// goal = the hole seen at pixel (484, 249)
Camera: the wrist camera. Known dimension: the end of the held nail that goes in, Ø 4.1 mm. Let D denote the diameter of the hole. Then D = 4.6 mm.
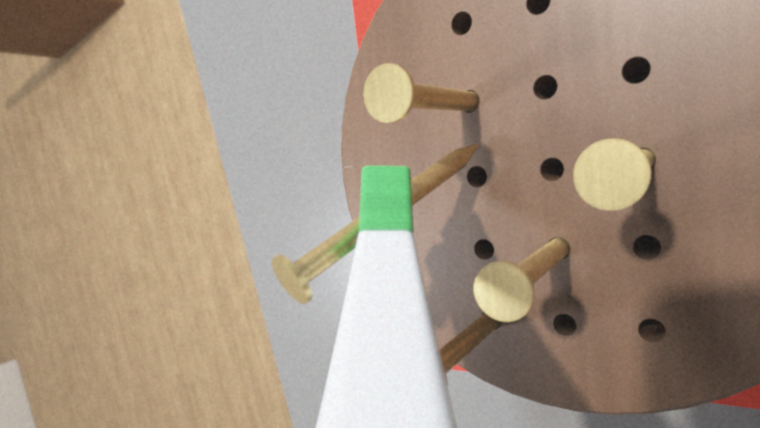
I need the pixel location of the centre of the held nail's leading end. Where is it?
(477, 145)
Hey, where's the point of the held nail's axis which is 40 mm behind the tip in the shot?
(330, 251)
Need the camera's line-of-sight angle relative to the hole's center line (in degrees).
25°
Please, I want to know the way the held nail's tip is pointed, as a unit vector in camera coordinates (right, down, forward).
[0.70, -0.52, 0.49]
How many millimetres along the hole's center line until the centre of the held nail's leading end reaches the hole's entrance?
2 mm
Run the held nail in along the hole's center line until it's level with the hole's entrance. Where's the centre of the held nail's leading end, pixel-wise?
(482, 144)
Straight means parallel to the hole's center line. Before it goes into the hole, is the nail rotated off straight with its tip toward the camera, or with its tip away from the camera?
It's rotated with its tip toward the camera.
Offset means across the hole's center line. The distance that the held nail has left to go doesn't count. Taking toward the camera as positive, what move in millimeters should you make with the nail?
-7 mm
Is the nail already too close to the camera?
Yes
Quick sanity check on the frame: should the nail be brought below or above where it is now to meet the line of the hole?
Below
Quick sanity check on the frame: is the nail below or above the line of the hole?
Above
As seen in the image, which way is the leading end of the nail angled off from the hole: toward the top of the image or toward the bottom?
top
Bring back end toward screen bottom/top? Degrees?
Toward screen top, 17°
